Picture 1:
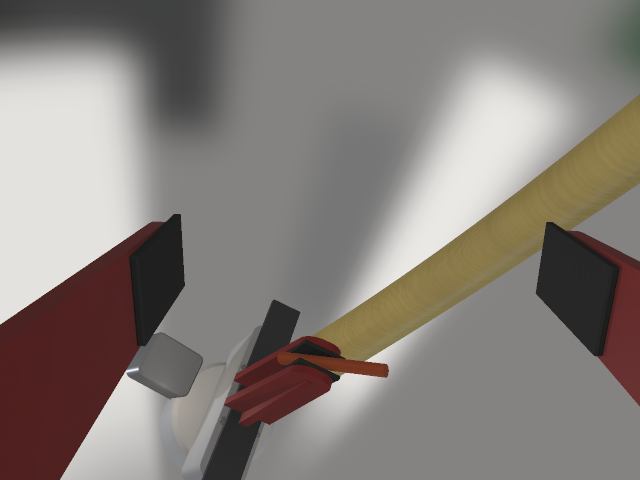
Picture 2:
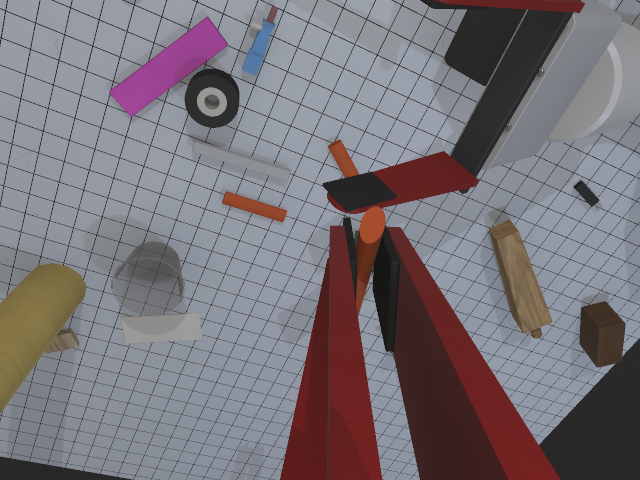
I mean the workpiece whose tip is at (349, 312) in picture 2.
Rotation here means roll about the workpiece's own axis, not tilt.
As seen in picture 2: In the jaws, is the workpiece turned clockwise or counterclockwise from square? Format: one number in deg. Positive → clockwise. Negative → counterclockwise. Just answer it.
16
